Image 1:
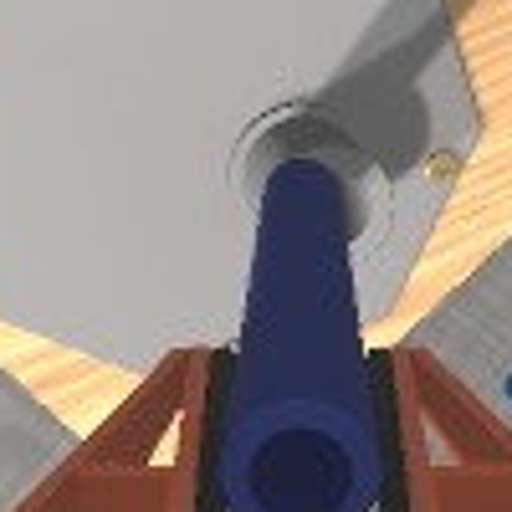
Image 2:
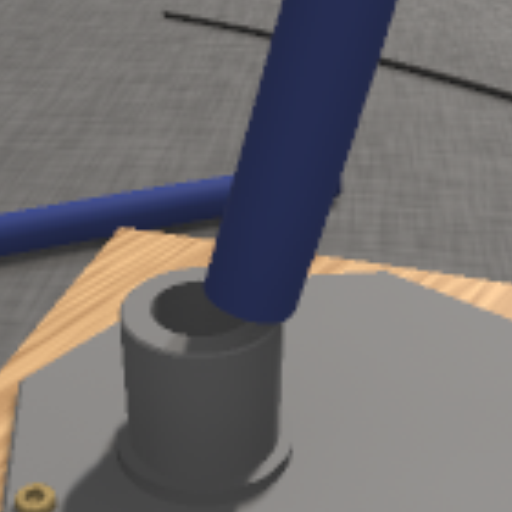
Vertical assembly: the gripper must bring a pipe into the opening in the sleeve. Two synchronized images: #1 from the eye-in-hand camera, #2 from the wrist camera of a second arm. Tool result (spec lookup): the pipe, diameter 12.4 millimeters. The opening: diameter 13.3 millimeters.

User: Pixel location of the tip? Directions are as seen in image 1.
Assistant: (301, 196)

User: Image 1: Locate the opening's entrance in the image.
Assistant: (331, 210)

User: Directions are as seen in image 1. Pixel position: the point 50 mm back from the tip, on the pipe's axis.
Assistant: (301, 265)

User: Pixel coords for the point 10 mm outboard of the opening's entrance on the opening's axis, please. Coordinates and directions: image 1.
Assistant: (347, 229)

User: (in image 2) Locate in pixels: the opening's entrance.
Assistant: (201, 307)

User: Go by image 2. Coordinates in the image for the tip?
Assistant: (249, 295)

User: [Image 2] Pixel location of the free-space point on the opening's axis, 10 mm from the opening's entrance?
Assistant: (199, 239)

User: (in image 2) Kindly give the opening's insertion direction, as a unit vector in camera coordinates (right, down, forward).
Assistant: [0.05, 0.85, 0.53]

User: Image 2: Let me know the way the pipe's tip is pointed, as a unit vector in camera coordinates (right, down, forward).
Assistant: [-0.21, 0.83, 0.52]

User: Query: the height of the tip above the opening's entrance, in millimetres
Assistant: 1.7 mm

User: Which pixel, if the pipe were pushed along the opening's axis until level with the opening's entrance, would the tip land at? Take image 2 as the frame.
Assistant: (249, 306)

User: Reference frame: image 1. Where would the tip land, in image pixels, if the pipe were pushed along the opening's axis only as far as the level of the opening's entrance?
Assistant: (299, 193)

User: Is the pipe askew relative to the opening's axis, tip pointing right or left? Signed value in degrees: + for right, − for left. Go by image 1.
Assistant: 13

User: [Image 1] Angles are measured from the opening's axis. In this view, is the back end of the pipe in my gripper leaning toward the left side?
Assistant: Yes

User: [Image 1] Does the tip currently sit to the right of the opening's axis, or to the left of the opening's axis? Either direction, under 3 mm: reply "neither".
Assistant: left

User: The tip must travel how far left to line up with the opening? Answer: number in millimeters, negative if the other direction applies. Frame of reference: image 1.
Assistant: -5.3

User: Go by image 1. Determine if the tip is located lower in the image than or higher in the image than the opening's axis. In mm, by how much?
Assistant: higher, 3.3 mm

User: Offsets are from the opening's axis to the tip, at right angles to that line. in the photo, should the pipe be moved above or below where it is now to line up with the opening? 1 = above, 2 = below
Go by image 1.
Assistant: 2

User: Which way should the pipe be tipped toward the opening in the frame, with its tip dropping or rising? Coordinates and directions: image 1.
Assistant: rising

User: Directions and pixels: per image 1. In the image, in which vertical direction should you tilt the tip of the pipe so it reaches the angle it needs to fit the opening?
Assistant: Up
